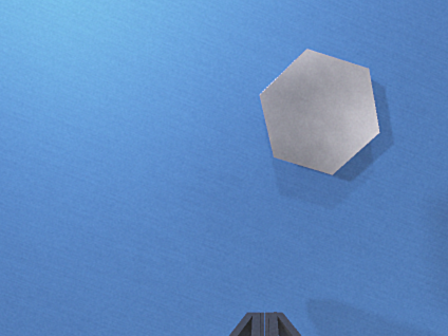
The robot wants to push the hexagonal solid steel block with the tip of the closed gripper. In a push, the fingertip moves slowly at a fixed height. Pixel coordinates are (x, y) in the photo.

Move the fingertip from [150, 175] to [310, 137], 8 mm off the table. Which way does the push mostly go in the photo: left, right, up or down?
right

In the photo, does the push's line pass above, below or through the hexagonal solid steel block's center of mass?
Below it

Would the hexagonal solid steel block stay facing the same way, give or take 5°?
No
